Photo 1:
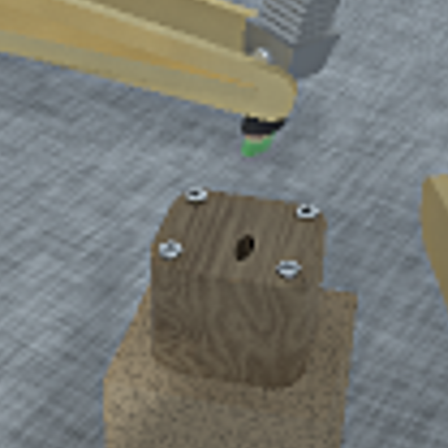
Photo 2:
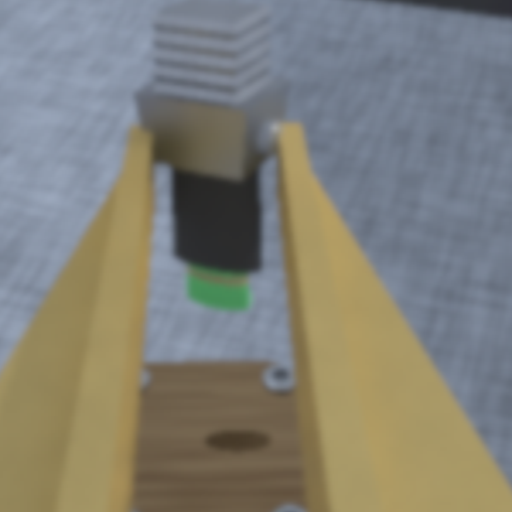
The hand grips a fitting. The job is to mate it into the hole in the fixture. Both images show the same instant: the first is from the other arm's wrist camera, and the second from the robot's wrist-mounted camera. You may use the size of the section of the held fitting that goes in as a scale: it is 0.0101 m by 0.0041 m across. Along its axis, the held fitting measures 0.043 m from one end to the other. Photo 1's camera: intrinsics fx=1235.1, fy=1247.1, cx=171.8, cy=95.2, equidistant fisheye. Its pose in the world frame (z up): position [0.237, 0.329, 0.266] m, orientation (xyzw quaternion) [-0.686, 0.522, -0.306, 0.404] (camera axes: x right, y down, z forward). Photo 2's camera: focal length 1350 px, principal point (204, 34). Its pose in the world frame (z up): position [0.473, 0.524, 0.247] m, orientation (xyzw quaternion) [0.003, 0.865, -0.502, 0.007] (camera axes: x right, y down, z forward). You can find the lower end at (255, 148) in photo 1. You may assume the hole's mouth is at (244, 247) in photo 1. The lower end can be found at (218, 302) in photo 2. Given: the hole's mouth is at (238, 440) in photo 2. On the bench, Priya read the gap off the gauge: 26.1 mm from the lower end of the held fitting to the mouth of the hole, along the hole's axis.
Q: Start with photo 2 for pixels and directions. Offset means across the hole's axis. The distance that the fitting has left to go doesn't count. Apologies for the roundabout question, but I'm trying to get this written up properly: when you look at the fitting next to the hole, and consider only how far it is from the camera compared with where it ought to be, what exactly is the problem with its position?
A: It's too far from the camera
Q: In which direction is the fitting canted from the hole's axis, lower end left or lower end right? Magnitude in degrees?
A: Right, 1 degree
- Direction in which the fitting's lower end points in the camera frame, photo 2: [0.02, 0.96, 0.28]
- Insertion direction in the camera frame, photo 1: [0.00, 0.87, 0.49]
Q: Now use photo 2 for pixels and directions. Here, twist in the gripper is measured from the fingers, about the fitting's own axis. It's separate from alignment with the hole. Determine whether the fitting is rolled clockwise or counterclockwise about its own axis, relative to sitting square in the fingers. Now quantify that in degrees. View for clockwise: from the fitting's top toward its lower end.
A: Clockwise, 28 degrees
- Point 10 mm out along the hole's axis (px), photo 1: (245, 213)
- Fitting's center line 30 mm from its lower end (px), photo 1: (291, 35)
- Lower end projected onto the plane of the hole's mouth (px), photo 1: (252, 241)
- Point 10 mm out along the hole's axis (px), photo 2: (238, 391)
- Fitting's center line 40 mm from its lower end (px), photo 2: (211, 33)
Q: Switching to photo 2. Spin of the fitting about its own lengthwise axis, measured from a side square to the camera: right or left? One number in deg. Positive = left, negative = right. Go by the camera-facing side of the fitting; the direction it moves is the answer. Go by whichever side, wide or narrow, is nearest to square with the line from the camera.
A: 29
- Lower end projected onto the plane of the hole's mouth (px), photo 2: (219, 434)
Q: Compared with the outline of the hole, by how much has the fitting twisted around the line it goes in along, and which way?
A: Clockwise, 28°.
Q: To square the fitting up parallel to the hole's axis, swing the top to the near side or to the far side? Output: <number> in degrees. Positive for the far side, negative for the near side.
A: -13
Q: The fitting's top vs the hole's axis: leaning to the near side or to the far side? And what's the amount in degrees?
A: Far side, 13 degrees
